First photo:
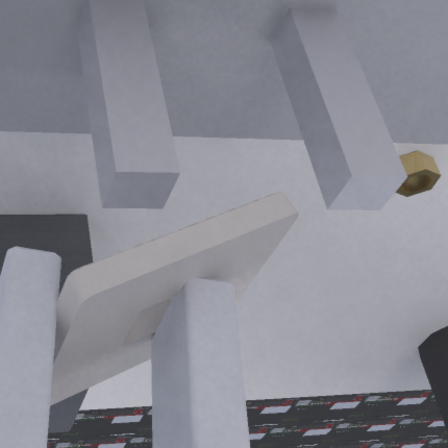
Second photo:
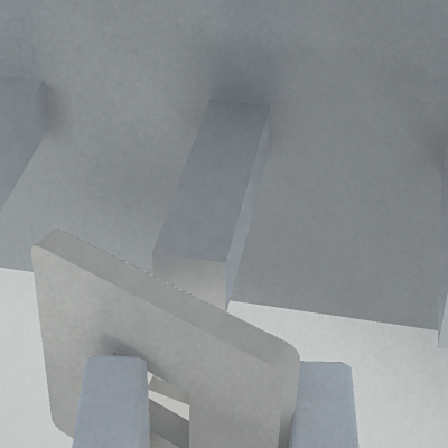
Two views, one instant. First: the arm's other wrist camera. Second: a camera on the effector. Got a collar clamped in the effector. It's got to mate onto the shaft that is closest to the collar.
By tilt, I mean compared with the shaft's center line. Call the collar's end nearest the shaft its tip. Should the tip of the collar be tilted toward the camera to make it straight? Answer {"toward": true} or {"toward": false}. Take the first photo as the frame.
{"toward": false}
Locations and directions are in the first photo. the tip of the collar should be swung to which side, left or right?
right
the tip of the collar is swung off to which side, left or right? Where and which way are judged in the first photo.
left
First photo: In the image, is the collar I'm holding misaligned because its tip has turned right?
No
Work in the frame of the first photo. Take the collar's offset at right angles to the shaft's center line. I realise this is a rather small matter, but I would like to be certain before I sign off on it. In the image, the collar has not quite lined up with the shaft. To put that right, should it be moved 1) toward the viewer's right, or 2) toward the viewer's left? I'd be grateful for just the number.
1
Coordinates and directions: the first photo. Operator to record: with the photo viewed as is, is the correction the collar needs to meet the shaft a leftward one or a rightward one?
Rightward
